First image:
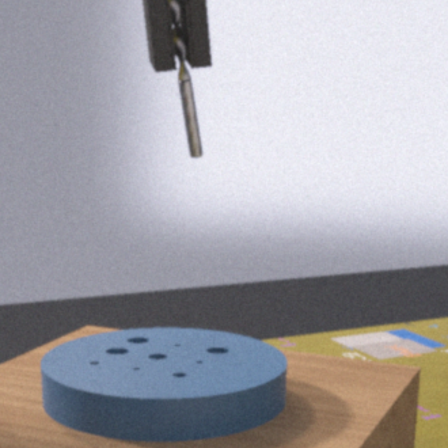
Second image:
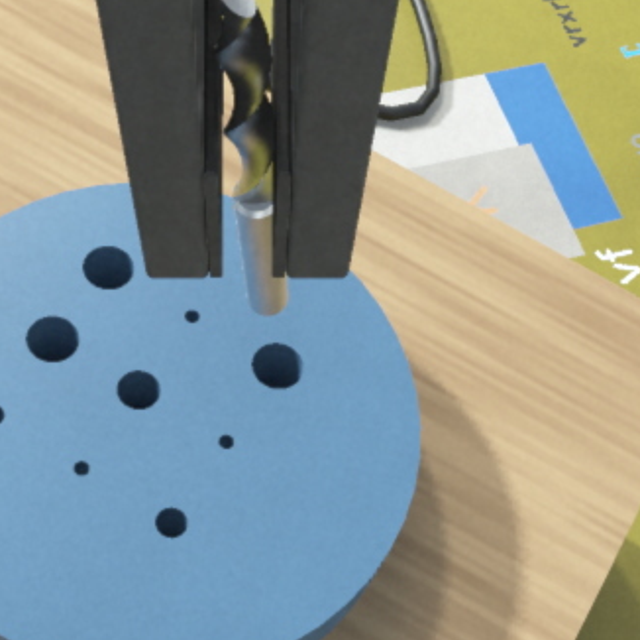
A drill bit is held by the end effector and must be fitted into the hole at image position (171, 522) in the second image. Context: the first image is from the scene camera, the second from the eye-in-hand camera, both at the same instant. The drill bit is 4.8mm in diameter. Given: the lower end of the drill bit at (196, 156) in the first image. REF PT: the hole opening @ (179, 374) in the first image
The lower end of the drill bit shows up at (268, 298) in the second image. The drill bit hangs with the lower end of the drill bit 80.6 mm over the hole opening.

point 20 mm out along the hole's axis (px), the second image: (180, 476)
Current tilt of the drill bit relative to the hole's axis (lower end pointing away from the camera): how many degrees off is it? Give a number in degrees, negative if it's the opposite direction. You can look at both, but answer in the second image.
10
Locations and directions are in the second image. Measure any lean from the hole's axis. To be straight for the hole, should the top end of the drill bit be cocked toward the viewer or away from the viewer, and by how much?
Away from the viewer, 10°
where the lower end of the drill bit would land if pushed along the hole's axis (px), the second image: (205, 544)
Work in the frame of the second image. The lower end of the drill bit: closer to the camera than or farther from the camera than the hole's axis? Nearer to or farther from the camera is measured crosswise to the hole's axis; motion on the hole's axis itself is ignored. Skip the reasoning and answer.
closer
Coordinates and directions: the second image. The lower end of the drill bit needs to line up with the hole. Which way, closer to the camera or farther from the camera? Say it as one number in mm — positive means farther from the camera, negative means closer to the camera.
2.5
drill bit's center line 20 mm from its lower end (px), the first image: (187, 98)
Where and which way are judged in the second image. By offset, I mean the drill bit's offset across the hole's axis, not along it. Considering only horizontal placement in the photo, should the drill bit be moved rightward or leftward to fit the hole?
It should be moved leftward.
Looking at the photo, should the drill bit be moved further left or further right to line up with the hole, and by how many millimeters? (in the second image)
Further left, 6.5 mm
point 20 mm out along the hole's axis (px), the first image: (179, 323)
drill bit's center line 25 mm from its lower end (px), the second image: (257, 199)
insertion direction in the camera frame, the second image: [-0.12, 0.41, 0.90]
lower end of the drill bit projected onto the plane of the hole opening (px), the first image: (196, 377)
